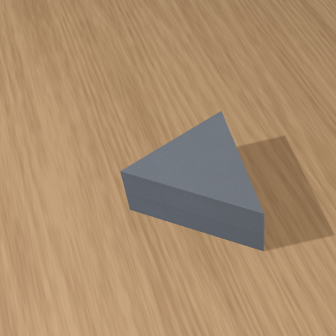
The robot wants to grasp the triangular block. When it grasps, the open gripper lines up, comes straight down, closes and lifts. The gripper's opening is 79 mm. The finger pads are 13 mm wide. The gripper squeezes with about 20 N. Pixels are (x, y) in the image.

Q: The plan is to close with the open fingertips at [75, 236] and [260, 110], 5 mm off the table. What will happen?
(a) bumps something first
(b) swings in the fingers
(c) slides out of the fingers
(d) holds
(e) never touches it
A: d
